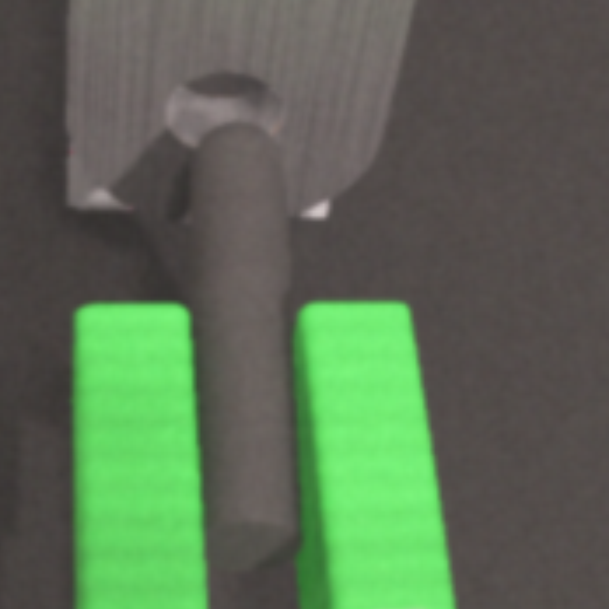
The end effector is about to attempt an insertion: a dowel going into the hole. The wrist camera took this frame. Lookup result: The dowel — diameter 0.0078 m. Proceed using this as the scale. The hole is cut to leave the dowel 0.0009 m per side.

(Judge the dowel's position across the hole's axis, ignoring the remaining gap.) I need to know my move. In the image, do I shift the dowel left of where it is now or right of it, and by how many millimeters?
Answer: Left of it, 1 mm
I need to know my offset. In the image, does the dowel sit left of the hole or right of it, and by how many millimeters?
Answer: Right of it, 1 mm
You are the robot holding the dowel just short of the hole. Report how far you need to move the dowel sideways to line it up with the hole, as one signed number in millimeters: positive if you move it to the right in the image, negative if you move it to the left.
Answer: -1 mm
